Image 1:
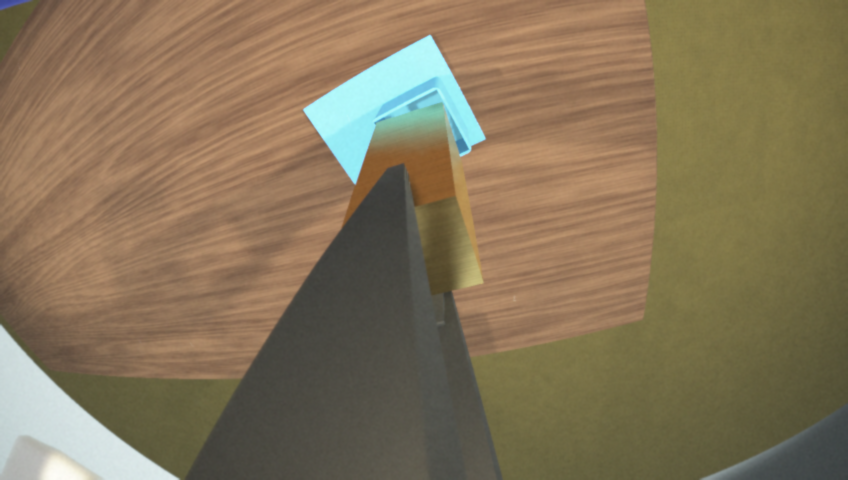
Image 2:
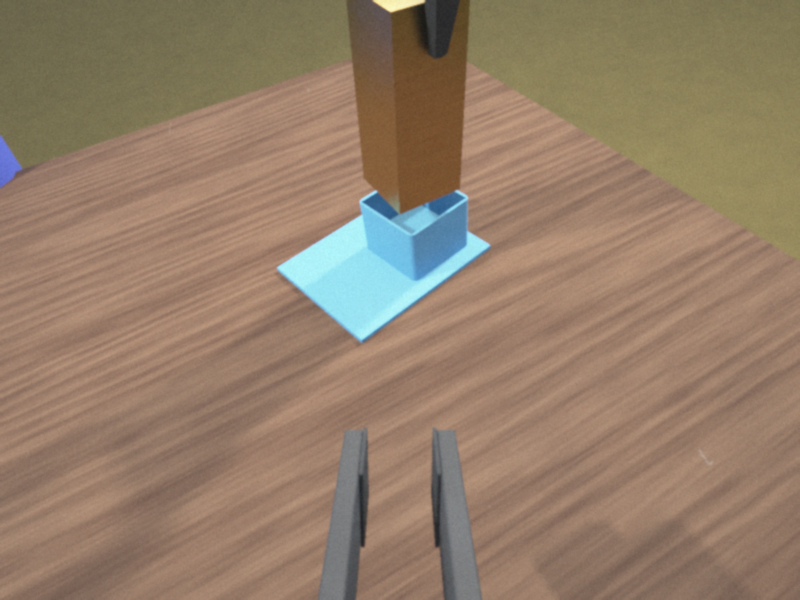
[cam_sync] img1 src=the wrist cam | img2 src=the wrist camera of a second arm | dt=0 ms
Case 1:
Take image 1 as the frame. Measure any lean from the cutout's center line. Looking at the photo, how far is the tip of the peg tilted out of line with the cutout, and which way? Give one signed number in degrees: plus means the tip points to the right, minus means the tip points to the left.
-2.8°
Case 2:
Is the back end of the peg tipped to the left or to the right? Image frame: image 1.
right
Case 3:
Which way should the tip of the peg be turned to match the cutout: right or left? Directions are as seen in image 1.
Right
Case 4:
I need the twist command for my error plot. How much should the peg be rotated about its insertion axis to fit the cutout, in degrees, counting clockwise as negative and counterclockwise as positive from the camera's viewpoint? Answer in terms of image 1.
10.5°
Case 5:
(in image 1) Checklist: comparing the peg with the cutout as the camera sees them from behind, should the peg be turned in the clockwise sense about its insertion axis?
No
